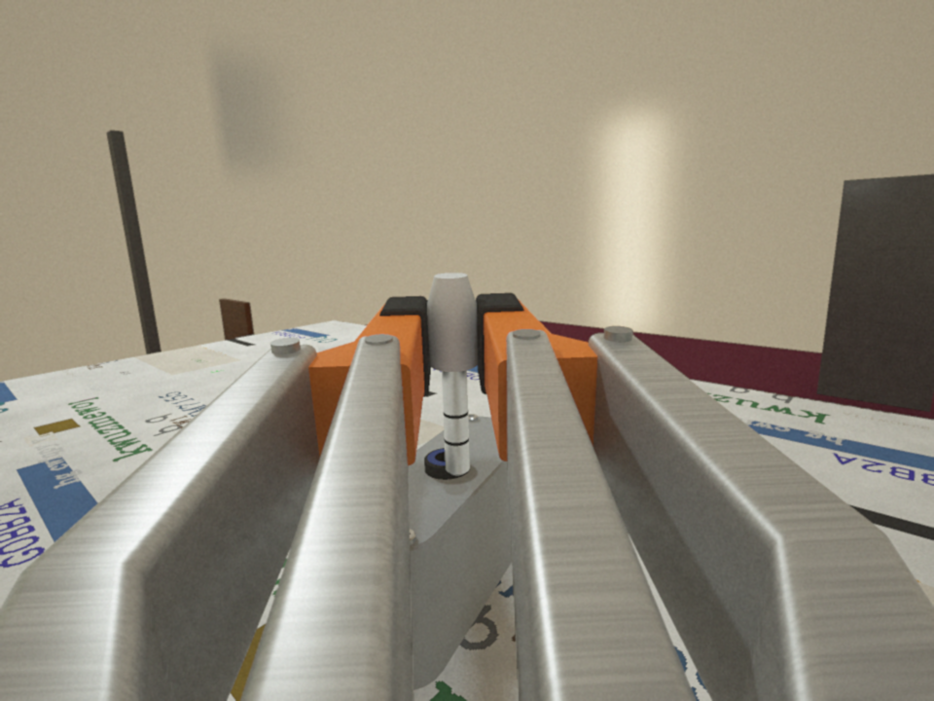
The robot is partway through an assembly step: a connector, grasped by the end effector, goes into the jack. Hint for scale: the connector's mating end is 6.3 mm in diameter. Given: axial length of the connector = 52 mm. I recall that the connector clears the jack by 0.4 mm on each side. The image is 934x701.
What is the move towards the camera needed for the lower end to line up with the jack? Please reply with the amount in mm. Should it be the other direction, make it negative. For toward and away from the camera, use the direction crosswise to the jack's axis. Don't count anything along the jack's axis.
-14.9
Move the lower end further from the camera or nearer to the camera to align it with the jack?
further
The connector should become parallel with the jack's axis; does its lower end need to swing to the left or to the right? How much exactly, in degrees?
0°
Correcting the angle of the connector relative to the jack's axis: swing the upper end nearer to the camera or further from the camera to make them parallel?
further
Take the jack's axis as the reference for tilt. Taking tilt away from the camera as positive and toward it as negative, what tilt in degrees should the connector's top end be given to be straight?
+4°
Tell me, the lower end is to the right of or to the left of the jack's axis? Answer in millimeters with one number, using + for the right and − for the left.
+2.9
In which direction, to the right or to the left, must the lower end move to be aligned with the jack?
left
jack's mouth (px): [446, 456]
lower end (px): [457, 470]
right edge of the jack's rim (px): [458, 456]
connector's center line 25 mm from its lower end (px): [454, 382]
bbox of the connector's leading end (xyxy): [449, 466, 466, 475]
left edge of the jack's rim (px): [434, 457]
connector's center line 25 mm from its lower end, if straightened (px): [454, 380]
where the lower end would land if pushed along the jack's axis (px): [458, 481]
